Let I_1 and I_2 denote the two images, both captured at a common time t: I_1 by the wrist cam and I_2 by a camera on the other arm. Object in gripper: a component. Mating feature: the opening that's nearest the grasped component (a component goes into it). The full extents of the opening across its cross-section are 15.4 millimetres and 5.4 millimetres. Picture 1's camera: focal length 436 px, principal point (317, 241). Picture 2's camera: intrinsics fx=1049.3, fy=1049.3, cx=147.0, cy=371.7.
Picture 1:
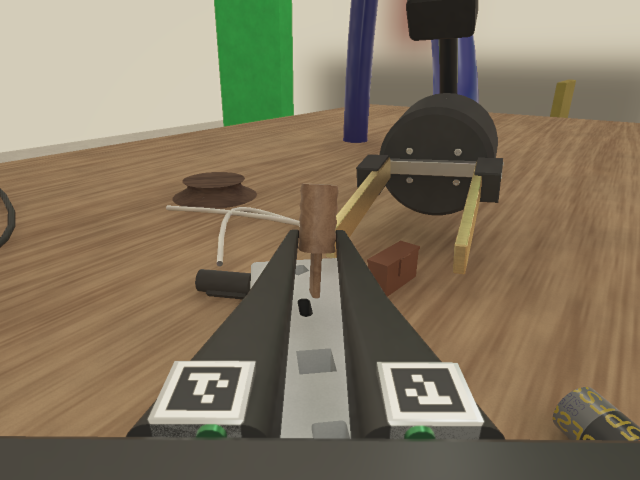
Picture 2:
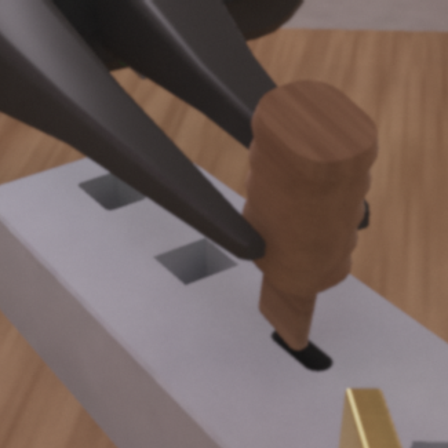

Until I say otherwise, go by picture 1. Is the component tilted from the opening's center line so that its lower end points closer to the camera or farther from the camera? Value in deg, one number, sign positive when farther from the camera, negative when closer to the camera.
-15
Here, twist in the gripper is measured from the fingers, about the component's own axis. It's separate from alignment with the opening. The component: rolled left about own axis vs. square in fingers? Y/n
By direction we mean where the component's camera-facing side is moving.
No
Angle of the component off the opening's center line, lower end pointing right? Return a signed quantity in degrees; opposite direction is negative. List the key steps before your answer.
Lower end at (314, 294)
30 mm back along its center line: (317, 228)
If it were straight, that would be at (314, 232)
The difference has a component of 3.0 px right
At about 2.31 px/mm, that's 3.0 / 2.31 = 1.3 mm
Its top leans asin(1.3 / 30) = 2° that way, so its lower end points left
Final answer: -2
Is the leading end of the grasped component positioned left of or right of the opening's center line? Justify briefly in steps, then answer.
Lower end at (314, 294), opening at (304, 307)
Gap along the axis ≈ 6.8 mm
Pushed straight in, it lands at (314, 307)
Its miss has a component of 9.4 px right
Scale that way ≈ 2.18 px/mm
Offset = 9.4 / 2.18 = 4.3 mm
Final answer: Right
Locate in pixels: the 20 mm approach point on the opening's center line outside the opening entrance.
(304, 268)
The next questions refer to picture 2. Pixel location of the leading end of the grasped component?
(282, 326)
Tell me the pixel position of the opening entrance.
(301, 348)
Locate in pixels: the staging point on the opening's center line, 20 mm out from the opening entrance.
(305, 262)
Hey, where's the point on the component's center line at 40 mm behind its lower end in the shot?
(309, 166)
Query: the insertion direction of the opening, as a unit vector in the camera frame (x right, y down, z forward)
[0.06, 0.78, 0.63]
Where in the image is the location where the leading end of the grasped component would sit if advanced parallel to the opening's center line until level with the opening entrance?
(281, 354)
